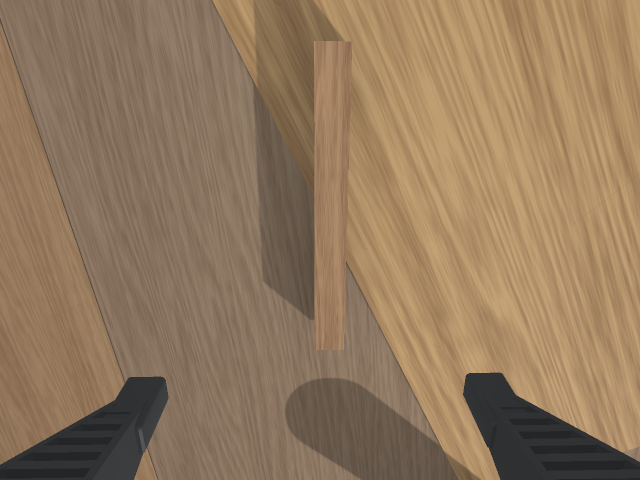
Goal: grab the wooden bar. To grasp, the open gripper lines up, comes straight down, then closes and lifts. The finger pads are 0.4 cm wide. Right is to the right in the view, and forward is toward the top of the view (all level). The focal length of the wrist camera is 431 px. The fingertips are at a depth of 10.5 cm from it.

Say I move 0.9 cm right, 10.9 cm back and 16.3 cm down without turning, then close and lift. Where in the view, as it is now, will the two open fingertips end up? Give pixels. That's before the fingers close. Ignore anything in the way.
[275, 353] and [380, 352]

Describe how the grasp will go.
The fingers miss it, and close on air.

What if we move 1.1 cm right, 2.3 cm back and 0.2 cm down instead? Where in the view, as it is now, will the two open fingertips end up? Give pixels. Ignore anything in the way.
[222, 449] and [491, 446]

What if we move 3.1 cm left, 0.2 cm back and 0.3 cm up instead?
[33, 405] and [337, 401]

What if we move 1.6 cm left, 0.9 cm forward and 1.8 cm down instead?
[123, 317] and [387, 314]

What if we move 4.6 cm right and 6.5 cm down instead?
[342, 271] and [528, 269]
